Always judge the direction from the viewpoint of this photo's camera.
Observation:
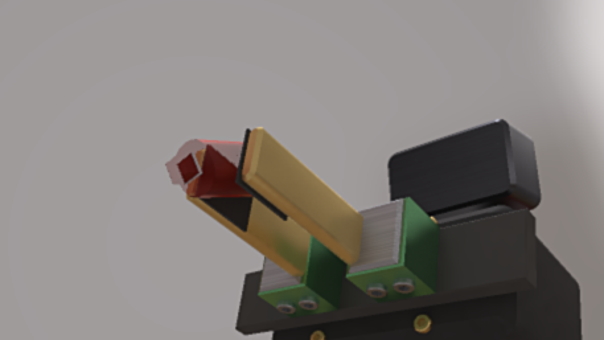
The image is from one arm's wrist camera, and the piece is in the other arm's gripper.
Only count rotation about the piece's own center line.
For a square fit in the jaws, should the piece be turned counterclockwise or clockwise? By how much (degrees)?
clockwise, 14 degrees

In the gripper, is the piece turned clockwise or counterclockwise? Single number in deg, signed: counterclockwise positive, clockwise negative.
14

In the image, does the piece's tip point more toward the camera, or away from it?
toward
